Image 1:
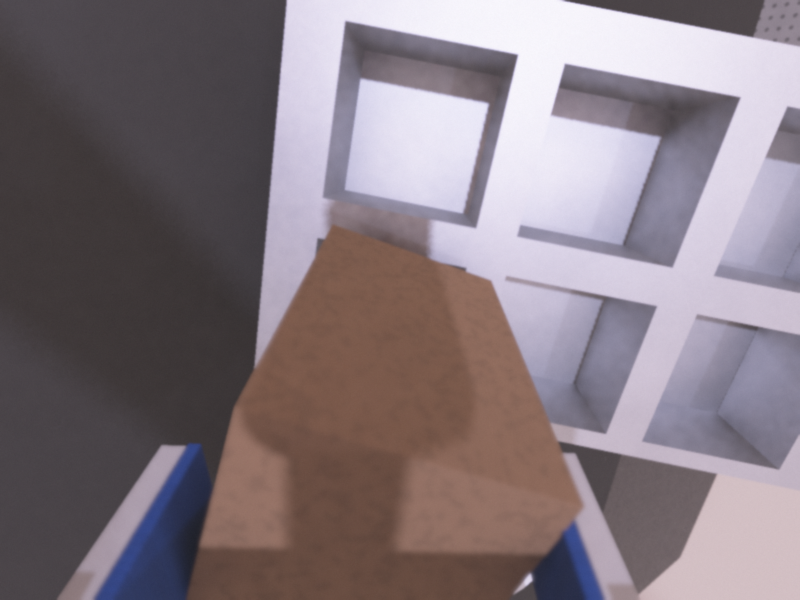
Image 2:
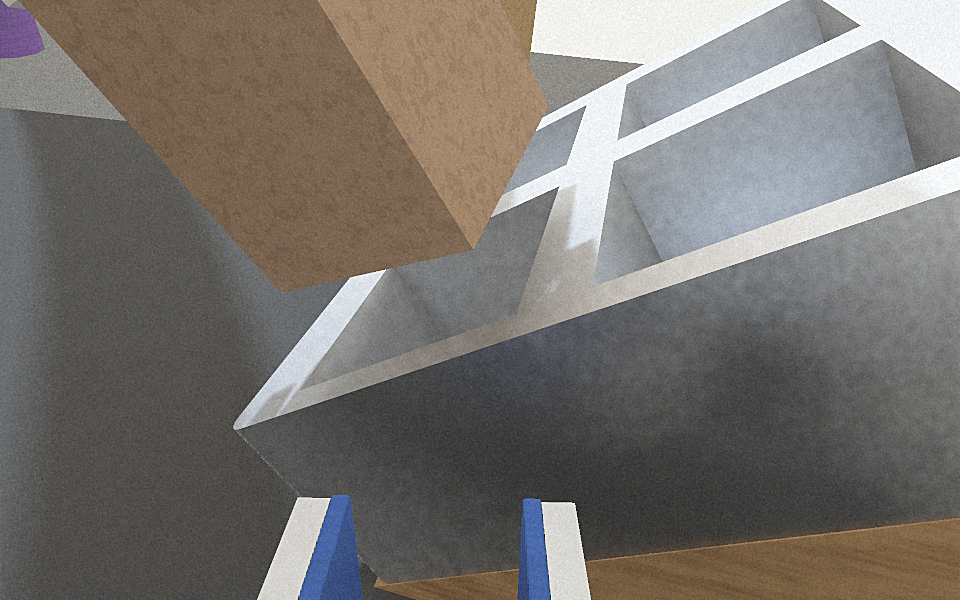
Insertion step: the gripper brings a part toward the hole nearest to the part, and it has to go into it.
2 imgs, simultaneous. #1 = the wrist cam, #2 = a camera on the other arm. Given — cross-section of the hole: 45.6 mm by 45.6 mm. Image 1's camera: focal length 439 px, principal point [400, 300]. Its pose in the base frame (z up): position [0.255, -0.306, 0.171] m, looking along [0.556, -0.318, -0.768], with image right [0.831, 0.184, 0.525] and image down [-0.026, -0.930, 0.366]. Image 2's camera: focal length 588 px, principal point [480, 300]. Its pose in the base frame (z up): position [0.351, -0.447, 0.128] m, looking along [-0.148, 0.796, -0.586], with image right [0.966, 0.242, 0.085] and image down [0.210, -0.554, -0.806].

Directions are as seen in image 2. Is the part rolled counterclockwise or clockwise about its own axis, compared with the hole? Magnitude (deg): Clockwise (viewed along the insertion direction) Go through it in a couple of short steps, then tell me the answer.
Across its tip, its midline runs from [337, 222] to [516, 167]
Matched to the hole, that would run from [329, 232] to [521, 156]
So it's rolled about 10° clockwise
=> Clockwise, 10°

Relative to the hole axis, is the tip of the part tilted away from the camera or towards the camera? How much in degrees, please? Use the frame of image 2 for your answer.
Away, 9°

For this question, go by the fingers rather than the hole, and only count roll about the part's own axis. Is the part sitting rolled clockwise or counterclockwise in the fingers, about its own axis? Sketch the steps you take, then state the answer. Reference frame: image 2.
Across its tip, its midline runs from [337, 222] to [516, 167]
Square in the fingers, that would run from [324, 243] to [522, 147]
So it's rolled about 20° clockwise
=> Clockwise

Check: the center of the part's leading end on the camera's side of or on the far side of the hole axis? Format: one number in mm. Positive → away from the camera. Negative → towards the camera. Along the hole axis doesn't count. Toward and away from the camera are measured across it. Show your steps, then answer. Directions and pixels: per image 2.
Image 2: tip at [417, 198], hole at [437, 281]
Image 1: tip at [385, 322], hole at [379, 322]
Let g be the gap along the axis, d the offset away from image 2's camera, and s the offset to the right in image 2
s ≈ 5.6 mm
In image 2 it looks 15.2 mm out along the axis: 0.95 g + 0.32 d - 0.01 s = 15.2
In image 1 it looks -0.7 mm out along the axis: 0.38 g - 0.72 d - 0.59 s = -0.7
Solving: g = 14.7 mm, d = 4.1 mm
=> 4.1
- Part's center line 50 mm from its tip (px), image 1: [372, 461]
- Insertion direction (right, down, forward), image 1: [0.08, -0.31, 0.95]
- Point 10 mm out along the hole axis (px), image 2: [408, 239]
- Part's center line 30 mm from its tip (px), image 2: [320, 49]
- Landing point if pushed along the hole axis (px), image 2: [458, 260]
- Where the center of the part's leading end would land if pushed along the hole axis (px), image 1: [391, 305]

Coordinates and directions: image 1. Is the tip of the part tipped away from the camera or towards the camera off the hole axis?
Towards
